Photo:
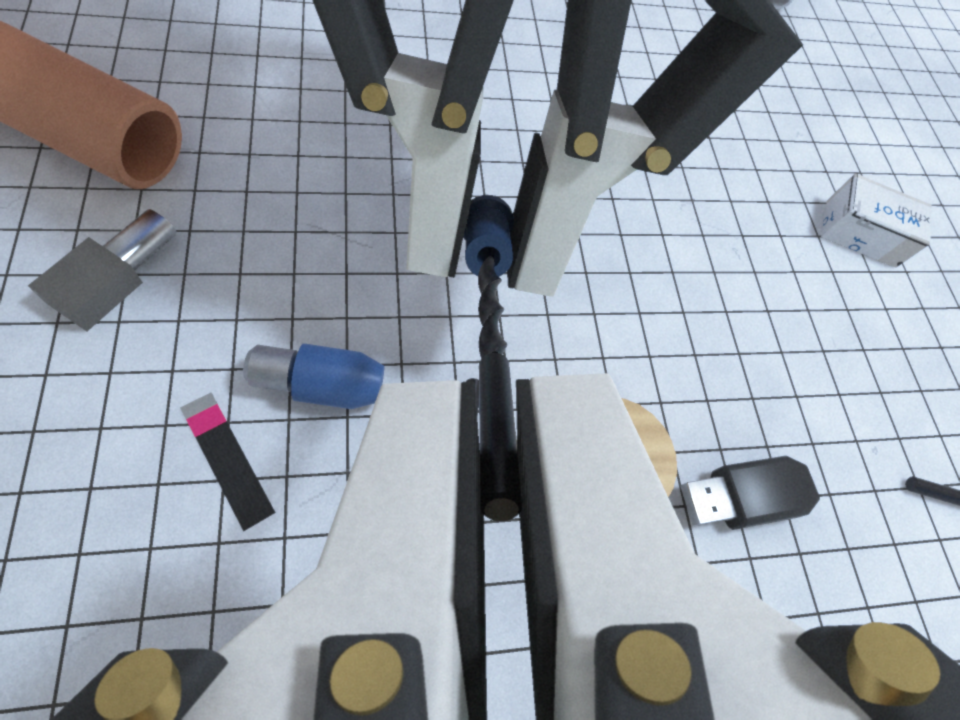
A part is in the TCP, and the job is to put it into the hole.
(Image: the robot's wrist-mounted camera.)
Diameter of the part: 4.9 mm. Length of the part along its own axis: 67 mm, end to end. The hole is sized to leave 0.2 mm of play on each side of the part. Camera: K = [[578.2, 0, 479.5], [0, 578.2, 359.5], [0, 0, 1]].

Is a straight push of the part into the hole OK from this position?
Yes. It's lined up and straight, so guide it straight in.
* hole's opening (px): x=488, y=257
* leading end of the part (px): x=489, y=266
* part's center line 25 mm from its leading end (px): x=492, y=325
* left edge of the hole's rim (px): x=477, y=258
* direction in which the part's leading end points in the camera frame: [-0.01, -0.55, 0.83]
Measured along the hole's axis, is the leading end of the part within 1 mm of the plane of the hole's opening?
no
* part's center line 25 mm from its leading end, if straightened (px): x=491, y=325
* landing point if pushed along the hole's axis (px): x=488, y=257
